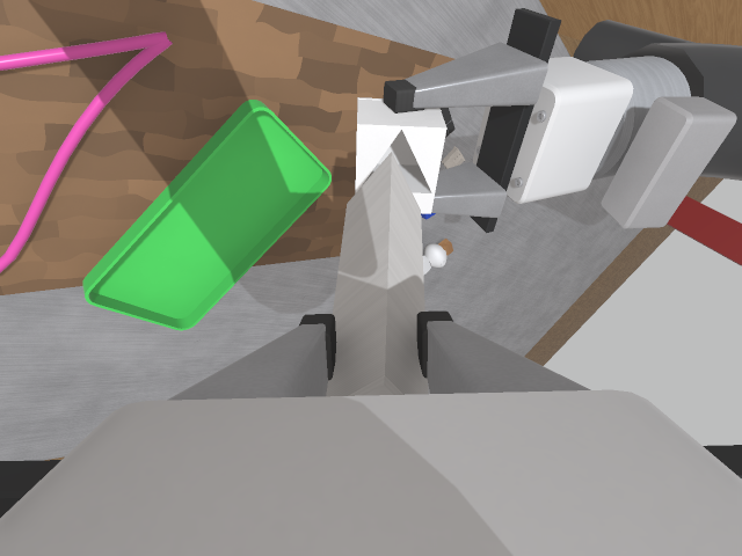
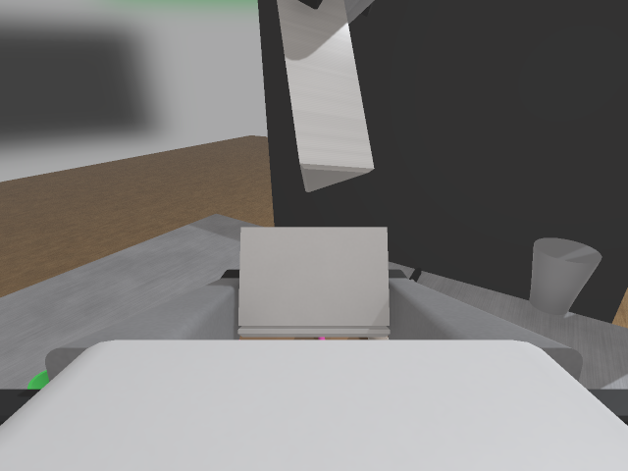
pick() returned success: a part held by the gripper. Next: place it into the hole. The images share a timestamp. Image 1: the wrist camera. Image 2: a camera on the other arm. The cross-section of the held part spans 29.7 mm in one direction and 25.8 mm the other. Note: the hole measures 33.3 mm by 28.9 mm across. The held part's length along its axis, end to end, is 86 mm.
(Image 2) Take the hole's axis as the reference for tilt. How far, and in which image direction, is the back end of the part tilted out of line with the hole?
8.1° to the left
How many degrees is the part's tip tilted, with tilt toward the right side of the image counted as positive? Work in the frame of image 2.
8.1°
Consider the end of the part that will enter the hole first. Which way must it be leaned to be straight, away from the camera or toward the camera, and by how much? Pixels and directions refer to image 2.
Away from the camera, 3.0°
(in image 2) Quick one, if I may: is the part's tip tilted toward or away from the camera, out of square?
Toward
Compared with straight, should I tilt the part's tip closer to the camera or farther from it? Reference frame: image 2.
Farther from the camera.
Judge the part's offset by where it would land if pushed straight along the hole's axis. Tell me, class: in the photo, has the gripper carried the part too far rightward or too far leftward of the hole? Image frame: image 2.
It has carried it too far rightward.
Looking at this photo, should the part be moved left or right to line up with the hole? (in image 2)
It should be moved left.
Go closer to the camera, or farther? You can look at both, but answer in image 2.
Closer.
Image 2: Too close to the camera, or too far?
Too far.
